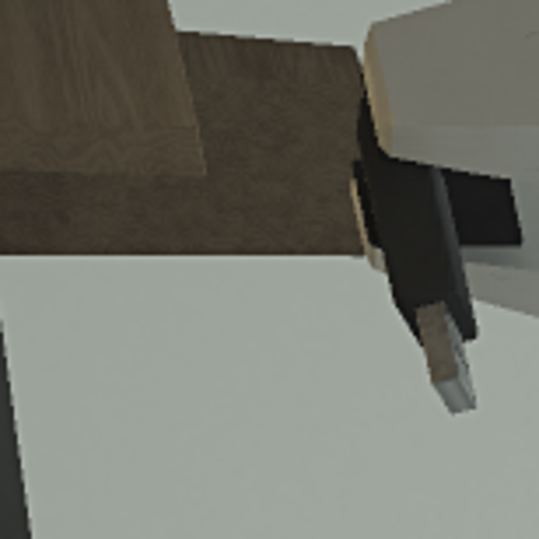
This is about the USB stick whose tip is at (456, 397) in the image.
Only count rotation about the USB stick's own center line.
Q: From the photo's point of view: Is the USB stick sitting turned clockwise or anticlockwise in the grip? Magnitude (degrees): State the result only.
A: 24° anticlockwise
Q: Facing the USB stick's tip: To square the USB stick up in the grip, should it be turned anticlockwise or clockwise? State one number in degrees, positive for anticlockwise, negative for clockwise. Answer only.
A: -24
